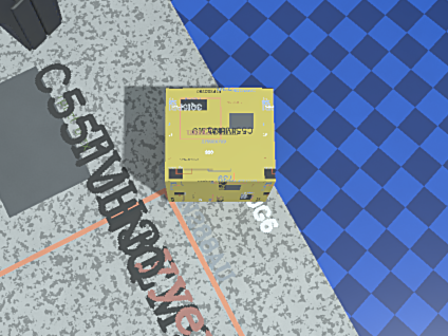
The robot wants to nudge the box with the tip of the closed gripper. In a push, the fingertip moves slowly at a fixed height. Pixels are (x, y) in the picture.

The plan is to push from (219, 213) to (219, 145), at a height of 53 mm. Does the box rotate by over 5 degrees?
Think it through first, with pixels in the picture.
In the picture, it goes mostly up.
The center of mass is at (218, 147). Projected to the push's height, it's at (219, 138).
The push's line passes through the center of mass.
Pushing up, through the center of mass, slides it with almost no turn.
Answer: No
